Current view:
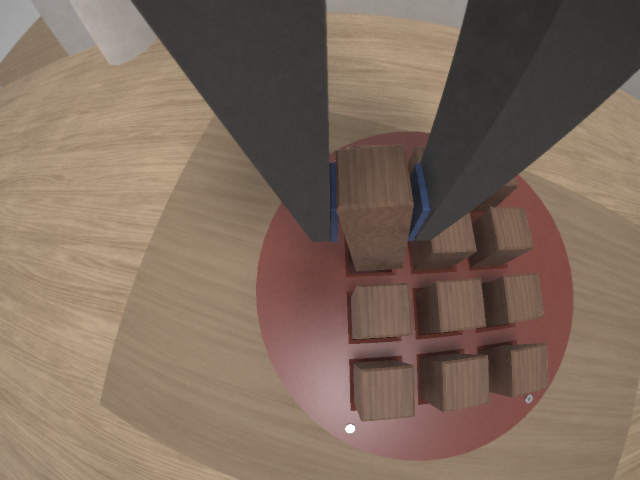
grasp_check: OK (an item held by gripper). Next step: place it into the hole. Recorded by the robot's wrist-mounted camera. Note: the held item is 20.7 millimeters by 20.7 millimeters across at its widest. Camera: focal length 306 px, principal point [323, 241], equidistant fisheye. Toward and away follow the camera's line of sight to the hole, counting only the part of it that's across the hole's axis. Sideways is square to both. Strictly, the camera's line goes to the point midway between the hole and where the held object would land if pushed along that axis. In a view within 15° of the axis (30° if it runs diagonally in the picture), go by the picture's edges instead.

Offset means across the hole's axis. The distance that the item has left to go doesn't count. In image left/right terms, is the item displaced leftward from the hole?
No
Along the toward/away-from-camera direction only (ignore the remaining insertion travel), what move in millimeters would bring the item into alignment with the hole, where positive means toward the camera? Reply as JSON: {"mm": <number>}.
{"mm": -1.6}
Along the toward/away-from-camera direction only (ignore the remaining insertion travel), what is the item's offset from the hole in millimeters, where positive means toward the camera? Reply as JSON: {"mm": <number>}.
{"mm": 1.6}
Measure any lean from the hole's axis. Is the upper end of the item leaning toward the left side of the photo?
Yes
